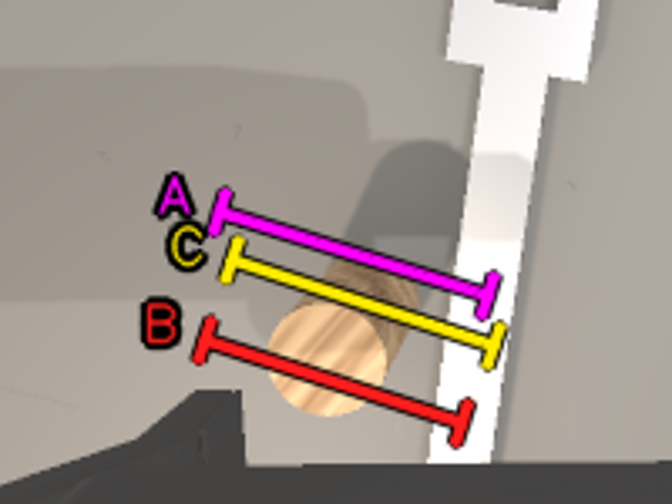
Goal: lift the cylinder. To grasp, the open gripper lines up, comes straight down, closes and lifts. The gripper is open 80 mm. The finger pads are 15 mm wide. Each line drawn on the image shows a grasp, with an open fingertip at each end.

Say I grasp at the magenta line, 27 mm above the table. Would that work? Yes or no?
No
